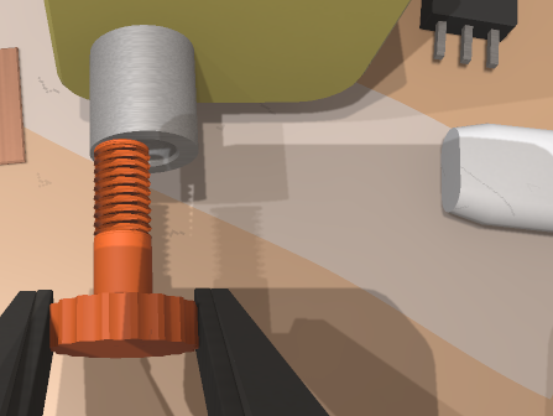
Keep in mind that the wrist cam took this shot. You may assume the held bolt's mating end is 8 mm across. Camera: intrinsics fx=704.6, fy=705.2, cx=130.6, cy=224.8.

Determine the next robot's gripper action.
Shift the held bolt 3.2 mm to the right and 5.3 mm away from the viewer. Then push it straight in.
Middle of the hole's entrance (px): (143, 153)
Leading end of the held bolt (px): (121, 149)
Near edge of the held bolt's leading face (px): (121, 138)
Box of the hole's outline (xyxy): [111, 140, 176, 165]
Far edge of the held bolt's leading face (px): (122, 160)
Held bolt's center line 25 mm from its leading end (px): (123, 328)
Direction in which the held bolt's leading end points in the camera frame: [-0.01, -0.96, 0.30]
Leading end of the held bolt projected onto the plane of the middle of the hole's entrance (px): (121, 139)
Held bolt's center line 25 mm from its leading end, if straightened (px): (123, 328)
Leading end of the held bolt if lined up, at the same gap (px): (144, 163)
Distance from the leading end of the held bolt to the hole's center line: 6.2 mm
